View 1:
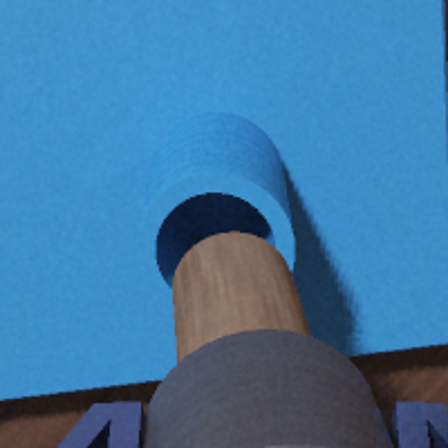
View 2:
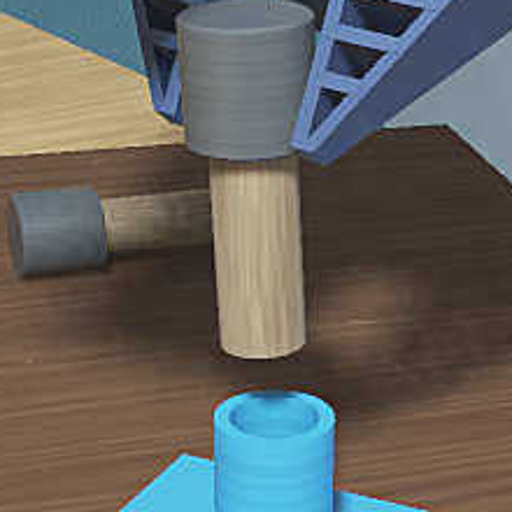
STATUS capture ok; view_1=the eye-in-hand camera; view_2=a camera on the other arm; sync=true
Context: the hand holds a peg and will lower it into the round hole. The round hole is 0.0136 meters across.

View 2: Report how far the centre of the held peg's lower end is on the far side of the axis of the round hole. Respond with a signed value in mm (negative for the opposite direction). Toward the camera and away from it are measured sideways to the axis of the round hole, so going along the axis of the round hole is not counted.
0.8
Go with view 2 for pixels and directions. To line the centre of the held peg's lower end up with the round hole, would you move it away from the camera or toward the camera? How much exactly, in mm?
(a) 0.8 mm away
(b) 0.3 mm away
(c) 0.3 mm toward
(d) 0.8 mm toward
d
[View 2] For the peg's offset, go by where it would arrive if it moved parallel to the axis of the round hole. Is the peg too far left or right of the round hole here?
left
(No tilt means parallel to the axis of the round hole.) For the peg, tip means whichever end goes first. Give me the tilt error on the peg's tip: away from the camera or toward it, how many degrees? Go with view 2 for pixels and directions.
Toward the camera, 2°
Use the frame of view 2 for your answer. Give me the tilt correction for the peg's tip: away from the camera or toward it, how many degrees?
Away from the camera, 2°
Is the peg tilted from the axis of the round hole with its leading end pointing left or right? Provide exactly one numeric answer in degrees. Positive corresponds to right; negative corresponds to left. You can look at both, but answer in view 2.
3
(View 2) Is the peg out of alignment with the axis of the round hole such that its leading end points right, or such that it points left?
right
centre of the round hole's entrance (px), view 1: x=215, y=252
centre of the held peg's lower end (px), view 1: x=232, y=290
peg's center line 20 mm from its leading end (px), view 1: x=249, y=377
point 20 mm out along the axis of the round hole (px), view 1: x=214, y=324
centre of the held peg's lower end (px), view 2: x=263, y=341
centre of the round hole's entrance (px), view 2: x=274, y=416
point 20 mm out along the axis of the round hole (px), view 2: x=275, y=294
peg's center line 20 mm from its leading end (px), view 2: x=256, y=212
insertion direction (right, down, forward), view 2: [-0.05, 0.90, 0.42]
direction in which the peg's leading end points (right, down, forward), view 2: [0.01, 0.92, 0.40]
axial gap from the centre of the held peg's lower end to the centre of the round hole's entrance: 12.1 mm
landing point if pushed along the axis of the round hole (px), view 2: x=263, y=414
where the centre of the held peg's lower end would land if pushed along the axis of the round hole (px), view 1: x=232, y=249
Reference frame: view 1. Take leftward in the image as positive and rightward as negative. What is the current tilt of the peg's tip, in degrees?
4°
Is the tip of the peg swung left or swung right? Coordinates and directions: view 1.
It's swung left.
